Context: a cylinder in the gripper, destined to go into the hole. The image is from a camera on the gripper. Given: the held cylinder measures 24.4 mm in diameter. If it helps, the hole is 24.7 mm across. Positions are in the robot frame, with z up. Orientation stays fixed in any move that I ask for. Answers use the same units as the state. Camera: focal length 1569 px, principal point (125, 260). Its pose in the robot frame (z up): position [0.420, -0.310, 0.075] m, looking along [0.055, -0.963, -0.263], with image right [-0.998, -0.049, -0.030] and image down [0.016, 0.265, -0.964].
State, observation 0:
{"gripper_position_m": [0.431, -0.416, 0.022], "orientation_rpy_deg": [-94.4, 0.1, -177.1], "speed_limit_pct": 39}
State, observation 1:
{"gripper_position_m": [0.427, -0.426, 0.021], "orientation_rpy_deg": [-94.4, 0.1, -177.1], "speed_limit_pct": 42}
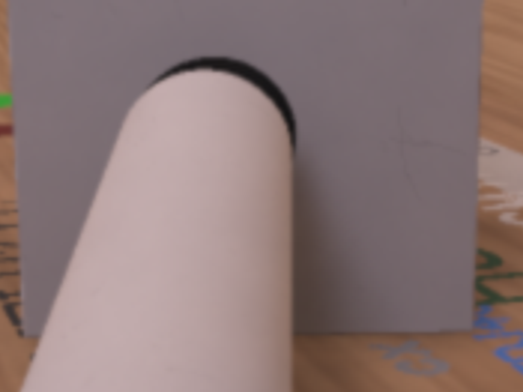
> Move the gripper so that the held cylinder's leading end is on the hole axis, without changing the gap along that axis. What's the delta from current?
[-0.001, 0.000, 0.000]
